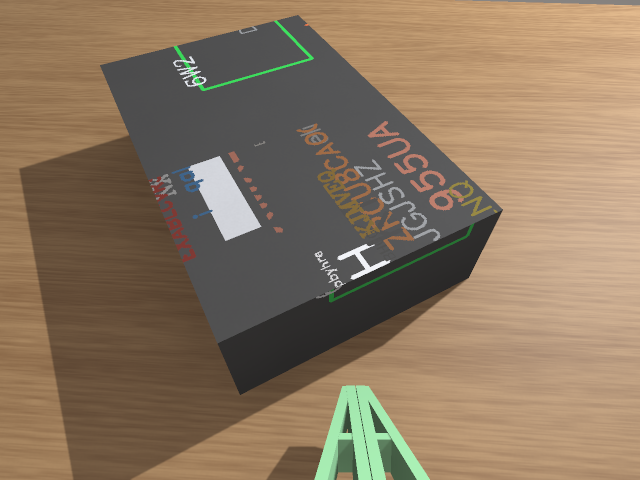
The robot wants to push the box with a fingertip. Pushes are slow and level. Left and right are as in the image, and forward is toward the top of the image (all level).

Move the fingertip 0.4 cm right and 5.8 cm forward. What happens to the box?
It slides, and turns counterclockwise by about 10° (seen from above).

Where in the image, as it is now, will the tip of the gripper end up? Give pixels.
(359, 233)

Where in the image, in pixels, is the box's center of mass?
(275, 166)

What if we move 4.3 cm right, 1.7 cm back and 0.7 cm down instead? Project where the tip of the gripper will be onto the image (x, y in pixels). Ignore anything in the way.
(518, 469)

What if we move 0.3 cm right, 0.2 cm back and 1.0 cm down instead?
(362, 415)

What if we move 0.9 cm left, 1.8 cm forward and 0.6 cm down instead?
(322, 345)

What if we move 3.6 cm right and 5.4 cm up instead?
(578, 301)
